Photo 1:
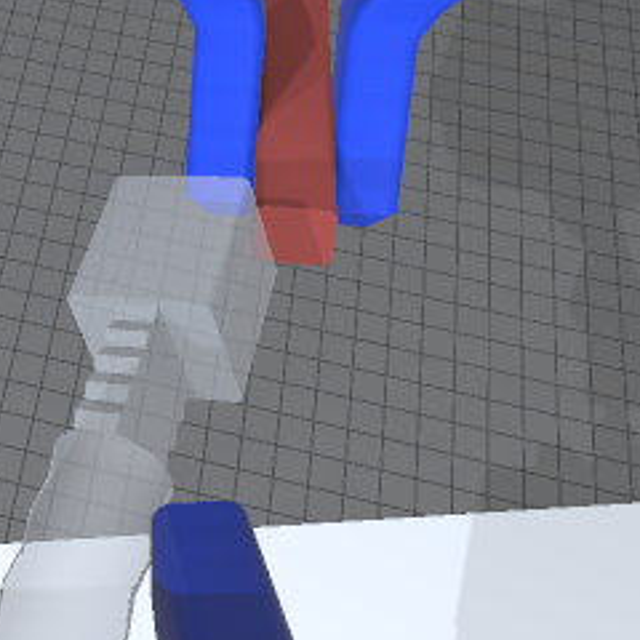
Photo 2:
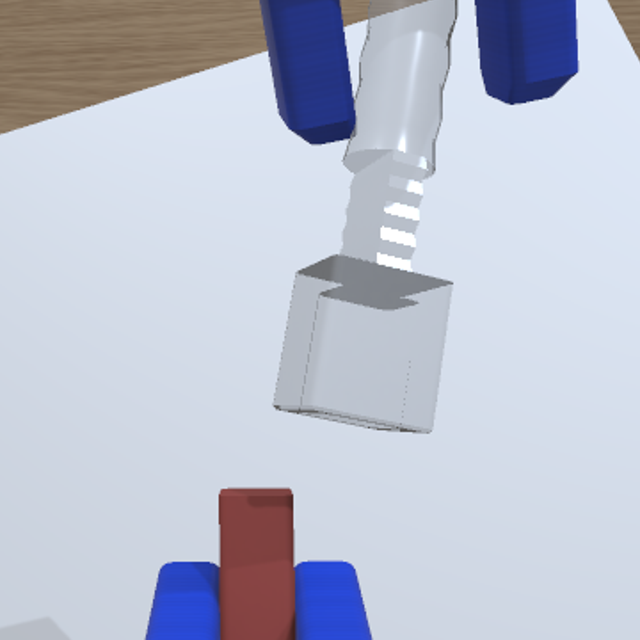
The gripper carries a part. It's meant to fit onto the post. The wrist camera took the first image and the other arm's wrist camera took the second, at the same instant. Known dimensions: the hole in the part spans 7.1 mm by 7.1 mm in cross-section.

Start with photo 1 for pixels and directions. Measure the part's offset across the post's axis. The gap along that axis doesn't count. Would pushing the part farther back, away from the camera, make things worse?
No
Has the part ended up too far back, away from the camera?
No
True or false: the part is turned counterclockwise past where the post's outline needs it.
True
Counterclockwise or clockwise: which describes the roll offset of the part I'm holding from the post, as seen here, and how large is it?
Counterclockwise, 16°.
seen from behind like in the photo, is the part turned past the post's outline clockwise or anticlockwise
anticlockwise
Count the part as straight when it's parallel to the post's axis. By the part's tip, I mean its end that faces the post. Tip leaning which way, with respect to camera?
Toward the camera.
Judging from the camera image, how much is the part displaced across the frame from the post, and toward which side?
7.5 mm toward the left
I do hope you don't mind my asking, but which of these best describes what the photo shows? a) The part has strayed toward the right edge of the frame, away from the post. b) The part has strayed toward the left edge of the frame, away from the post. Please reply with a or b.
b
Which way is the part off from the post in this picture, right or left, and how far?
Left, 7.5 mm
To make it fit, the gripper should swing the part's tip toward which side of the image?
Left
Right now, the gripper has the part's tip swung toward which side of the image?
Right
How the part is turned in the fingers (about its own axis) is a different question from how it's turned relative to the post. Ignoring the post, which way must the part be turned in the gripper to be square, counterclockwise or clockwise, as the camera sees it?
It must be turned clockwise in the gripper.
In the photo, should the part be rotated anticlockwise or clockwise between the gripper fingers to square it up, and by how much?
It should be rotated 17° clockwise between the fingers.
